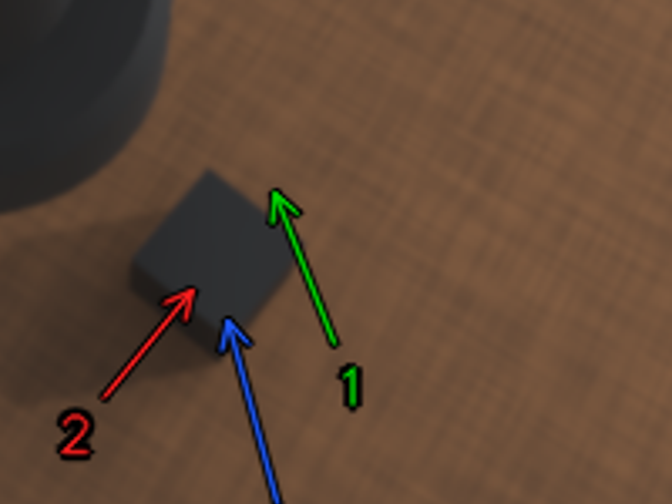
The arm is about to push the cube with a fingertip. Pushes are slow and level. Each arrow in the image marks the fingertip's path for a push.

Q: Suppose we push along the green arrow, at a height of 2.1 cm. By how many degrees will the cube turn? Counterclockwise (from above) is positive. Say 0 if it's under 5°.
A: 45
